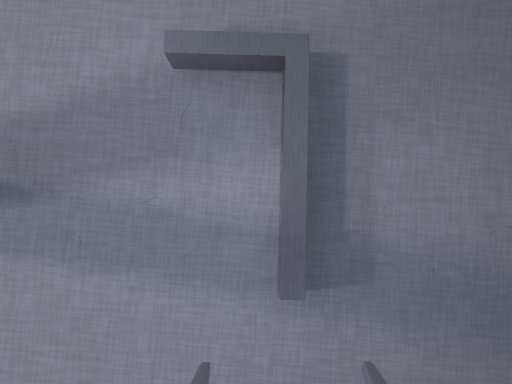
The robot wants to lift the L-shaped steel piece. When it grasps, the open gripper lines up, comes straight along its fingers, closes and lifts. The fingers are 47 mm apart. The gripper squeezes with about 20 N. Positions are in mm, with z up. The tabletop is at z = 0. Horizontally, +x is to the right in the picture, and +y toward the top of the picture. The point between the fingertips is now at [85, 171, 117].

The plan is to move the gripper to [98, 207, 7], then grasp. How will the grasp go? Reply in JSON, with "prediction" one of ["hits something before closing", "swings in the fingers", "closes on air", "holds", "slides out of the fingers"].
{"prediction": "swings in the fingers"}
